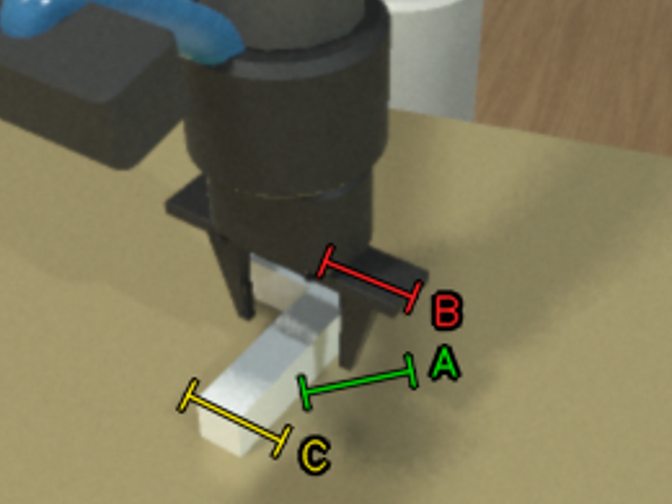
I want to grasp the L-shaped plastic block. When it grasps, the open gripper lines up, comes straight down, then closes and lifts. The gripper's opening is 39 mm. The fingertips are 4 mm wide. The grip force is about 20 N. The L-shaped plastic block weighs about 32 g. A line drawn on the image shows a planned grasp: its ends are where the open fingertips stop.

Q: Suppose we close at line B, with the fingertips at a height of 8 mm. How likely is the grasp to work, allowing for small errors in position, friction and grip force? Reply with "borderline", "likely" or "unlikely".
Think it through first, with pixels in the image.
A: Open fingertips: [325, 261] and [413, 297]
Way in: clear.
Between the pads: nothing. They close 6 mm to the side of it.
Answer: unlikely
